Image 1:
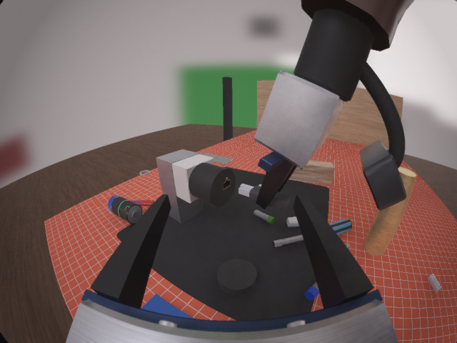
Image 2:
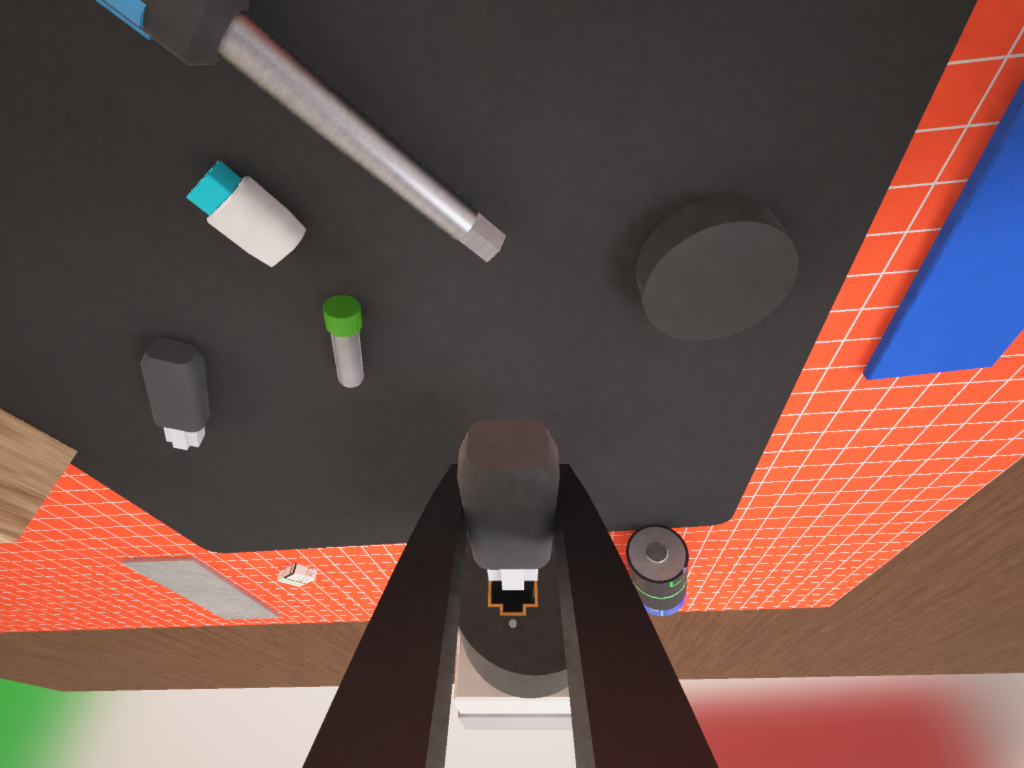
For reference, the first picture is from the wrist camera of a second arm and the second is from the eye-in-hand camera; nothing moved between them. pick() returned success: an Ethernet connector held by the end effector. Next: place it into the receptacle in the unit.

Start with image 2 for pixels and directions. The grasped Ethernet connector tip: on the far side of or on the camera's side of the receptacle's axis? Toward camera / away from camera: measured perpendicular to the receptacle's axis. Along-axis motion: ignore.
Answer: Camera's side
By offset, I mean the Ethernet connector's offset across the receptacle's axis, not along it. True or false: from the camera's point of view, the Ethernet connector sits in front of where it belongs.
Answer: True
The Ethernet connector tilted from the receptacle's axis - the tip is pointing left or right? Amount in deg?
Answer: Right, 1°
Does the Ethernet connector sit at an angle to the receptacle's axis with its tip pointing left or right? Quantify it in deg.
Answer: Right, 1°
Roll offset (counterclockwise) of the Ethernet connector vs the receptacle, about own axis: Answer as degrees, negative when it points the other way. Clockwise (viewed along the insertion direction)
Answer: 0
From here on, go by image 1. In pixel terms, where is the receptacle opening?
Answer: (226, 184)
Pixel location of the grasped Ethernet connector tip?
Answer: (241, 188)
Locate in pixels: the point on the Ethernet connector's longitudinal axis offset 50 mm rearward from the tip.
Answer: (283, 201)
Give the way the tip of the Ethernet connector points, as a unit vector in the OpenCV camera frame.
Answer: [-0.81, -0.21, 0.55]
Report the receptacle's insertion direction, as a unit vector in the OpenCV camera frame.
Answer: [-0.80, -0.22, 0.56]
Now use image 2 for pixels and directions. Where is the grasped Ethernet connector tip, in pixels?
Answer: (513, 567)
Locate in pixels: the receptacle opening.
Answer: (512, 590)
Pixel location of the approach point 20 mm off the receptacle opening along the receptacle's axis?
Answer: (513, 564)
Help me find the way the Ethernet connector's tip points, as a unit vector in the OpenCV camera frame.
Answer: [0.02, 0.64, 0.77]
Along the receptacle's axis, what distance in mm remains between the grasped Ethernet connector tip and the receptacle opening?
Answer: 20.6 mm
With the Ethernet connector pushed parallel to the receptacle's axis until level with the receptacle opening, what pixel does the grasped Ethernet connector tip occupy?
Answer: (512, 594)
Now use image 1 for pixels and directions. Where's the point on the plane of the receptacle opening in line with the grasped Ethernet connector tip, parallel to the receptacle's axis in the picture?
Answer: (226, 183)
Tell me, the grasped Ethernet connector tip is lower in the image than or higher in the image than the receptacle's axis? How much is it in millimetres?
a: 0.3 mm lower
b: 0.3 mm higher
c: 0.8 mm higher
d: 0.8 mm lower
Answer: c
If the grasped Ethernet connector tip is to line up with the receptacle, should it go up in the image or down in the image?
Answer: Down
